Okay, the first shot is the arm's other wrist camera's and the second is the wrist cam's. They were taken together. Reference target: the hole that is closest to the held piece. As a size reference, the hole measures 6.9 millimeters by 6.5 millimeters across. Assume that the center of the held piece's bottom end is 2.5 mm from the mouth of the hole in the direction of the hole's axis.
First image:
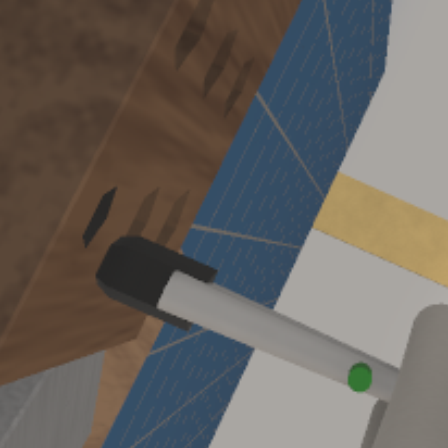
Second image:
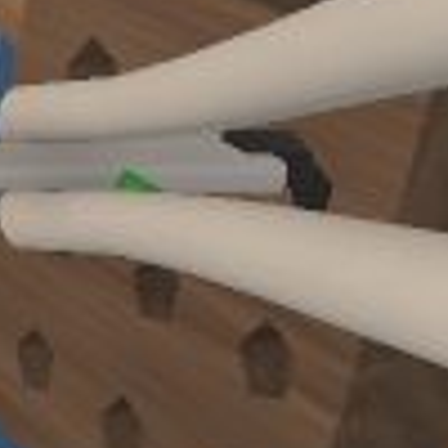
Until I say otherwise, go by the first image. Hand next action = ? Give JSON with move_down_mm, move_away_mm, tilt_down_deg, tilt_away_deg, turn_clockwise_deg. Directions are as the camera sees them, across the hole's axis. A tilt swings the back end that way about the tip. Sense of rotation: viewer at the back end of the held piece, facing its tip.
{"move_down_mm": -3.5, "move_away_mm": -0.9, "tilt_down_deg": 0, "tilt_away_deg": 0, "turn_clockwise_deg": -1}
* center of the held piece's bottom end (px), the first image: (107, 260)
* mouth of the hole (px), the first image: (99, 216)
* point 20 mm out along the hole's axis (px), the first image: (286, 298)
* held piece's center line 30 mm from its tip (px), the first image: (386, 381)
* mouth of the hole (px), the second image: (310, 193)
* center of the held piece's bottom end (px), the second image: (297, 161)
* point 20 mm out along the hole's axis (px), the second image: (169, 197)
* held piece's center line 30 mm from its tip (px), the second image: (75, 165)
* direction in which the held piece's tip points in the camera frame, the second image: [0.86, -0.03, 0.50]
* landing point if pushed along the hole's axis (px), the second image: (314, 160)
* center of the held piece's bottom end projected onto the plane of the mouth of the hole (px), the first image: (84, 249)
